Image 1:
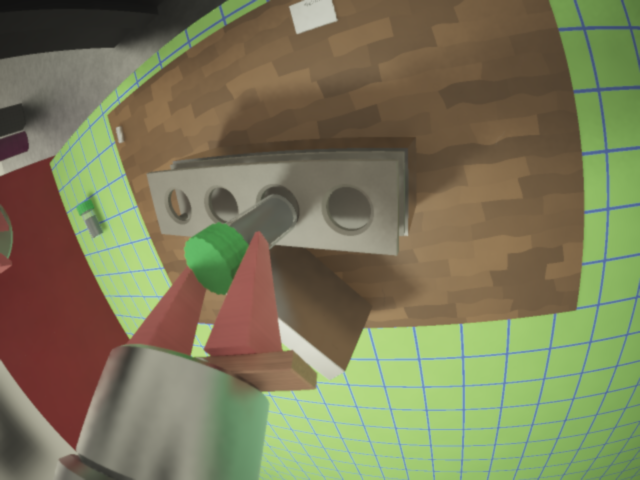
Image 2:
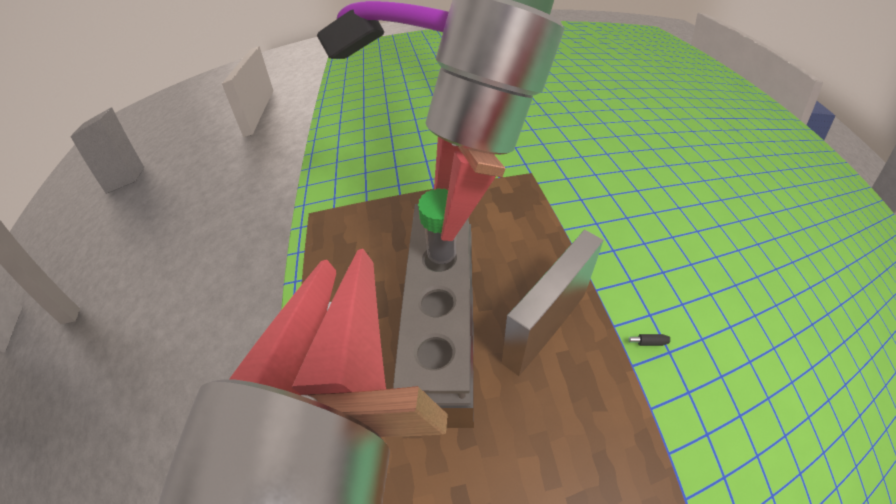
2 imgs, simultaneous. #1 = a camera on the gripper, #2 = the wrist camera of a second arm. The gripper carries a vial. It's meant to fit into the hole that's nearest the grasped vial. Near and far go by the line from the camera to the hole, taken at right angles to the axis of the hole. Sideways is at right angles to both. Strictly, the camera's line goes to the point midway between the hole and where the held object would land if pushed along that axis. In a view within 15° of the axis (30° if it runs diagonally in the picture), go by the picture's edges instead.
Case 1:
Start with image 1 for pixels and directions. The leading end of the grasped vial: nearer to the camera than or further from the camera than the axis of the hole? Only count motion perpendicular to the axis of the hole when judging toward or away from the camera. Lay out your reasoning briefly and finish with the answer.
Image 1: tip at [279, 213], hole at [276, 208]
Image 2: tip at [441, 252], hole at [439, 258]
Let g be the gap along the axis, d the offset away from image 1's camera, and s the offset downward in image 1
s ≈ 3.2 mm
In image 1 it looks 0.2 mm out along the axis: 0.58 g + 0.81 d - 0.01 s = 0.2
In image 2 it looks 3.9 mm out along the axis: 0.65 g - 0.69 d + 0.3 s = 3.9
Solving: g = 2.7 mm, d = -1.7 mm
Answer: nearer

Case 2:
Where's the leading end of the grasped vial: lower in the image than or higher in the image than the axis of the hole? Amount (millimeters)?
3.2 mm lower

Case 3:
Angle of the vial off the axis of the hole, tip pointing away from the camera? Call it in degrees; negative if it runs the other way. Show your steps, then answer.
If it were straight, the vial would be seen about 36° from end-on
It's seen about 42° from end-on
Its back end leans 42 - 36 = 6° further from the camera, so its tip points nearer to the camera
Answer: -6
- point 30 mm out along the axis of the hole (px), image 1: [245, 229]
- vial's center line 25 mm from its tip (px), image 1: [250, 234]
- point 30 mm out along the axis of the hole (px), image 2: [435, 230]
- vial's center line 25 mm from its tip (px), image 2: [440, 232]
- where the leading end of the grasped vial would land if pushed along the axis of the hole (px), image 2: [441, 255]
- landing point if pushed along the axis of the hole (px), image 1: [282, 211]

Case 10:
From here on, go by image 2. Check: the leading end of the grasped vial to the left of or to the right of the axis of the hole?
right

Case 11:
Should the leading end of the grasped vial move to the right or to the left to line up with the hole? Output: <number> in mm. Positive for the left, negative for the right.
2.3
